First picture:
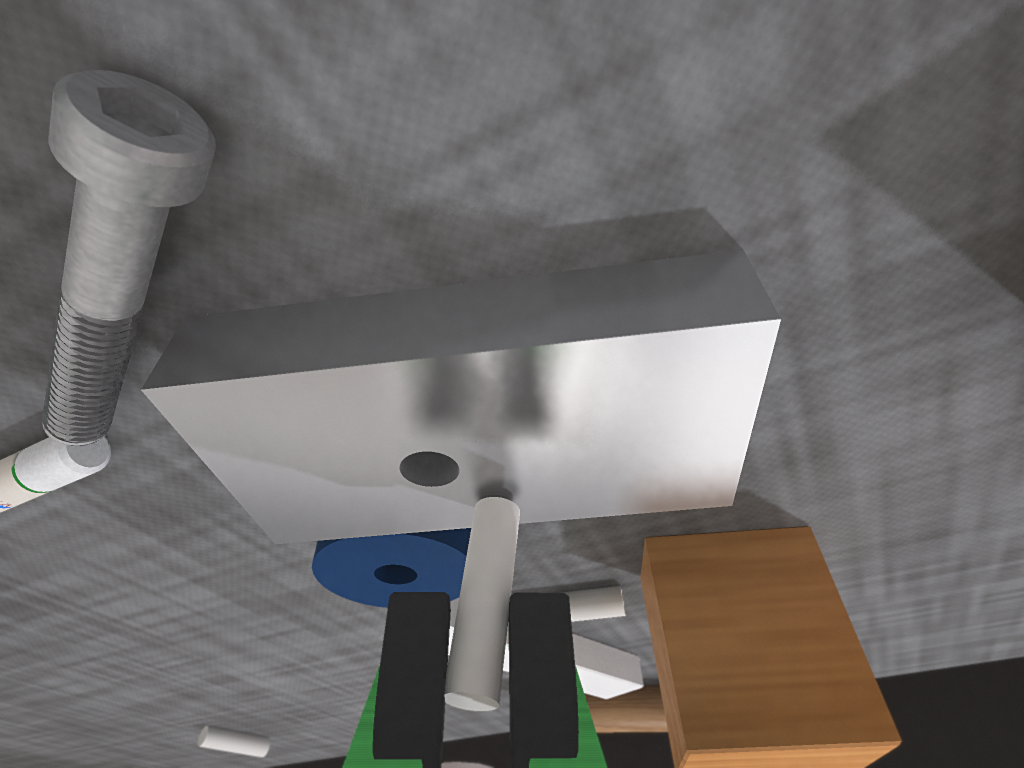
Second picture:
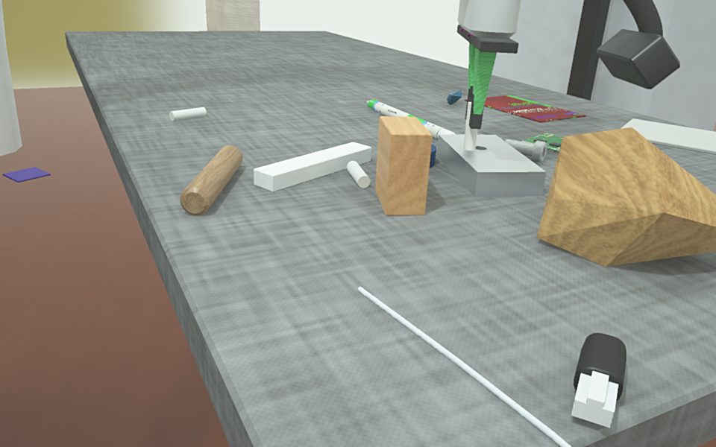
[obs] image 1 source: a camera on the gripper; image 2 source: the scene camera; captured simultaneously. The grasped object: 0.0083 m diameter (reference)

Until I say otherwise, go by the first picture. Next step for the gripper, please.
Swing the grasped object's rear end 7 degrees right, pivoting on its tip. Shift the grasped object 12 mm left and 9 mm toward the camera. Then slide it straight in.
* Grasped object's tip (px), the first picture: [497, 509]
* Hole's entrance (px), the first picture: [429, 469]
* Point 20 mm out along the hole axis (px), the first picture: [418, 581]
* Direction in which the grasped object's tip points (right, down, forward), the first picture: [0.10, -0.71, 0.70]
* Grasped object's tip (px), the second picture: [469, 149]
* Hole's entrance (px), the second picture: [479, 148]
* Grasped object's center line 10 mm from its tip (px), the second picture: [470, 135]
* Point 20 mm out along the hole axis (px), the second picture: [483, 120]
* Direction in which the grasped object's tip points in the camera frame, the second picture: [-0.05, 0.96, 0.28]
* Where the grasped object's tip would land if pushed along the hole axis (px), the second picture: [468, 152]
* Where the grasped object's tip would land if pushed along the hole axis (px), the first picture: [497, 500]
